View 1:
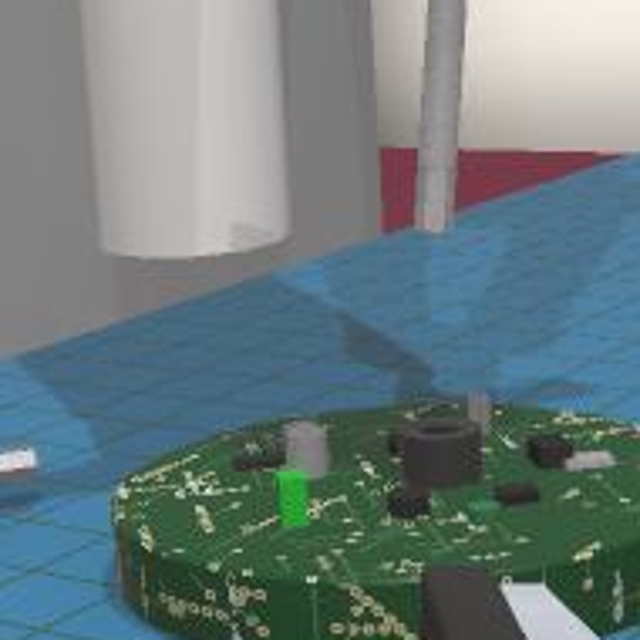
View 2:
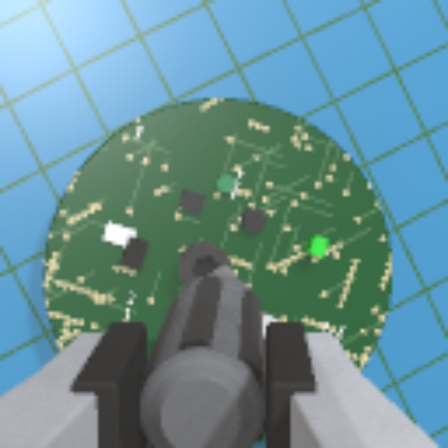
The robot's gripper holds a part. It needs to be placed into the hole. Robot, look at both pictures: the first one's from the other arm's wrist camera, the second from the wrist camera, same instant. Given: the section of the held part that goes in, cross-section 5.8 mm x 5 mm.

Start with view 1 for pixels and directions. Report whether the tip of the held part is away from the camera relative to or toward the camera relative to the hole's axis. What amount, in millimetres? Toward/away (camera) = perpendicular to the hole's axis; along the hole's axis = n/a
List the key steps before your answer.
Tip at [432, 233], hole at [440, 428]
Gap along the axis ≈ 30.9 mm
Pushed straight in, it lands at [441, 430]
Its miss has a component of 2.4 px toward the camera
Scale that way ≈ 1.72 px/mm
Offset = 2.4 / 1.72 = 1.4 mm
=> toward, 1.4 mm

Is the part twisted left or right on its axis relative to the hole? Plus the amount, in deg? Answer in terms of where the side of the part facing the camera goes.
Can't tell exactly from this view: probably between 10° left and 26° right. I'd look again from closer, or from another side.

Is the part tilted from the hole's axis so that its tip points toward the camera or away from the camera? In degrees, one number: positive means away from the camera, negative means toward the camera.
-8
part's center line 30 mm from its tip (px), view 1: [445, 30]
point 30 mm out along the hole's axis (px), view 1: [431, 237]
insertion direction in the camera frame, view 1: [0.07, 0.96, 0.28]
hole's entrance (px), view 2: [206, 269]
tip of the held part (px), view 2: [224, 277]
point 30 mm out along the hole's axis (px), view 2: [221, 282]
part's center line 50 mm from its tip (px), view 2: [216, 324]
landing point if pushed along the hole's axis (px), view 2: [208, 264]
